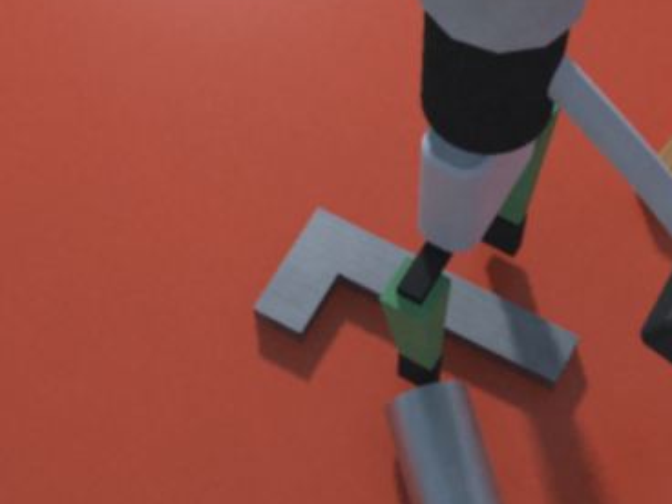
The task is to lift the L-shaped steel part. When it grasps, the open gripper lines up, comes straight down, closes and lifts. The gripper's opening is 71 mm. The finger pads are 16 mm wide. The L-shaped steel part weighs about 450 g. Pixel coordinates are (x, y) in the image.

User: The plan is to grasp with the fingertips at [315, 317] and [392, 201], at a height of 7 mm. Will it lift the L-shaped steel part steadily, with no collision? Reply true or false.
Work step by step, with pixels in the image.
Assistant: Way in: a finger hits the L-shaped steel part at [297, 307].
Answer: false
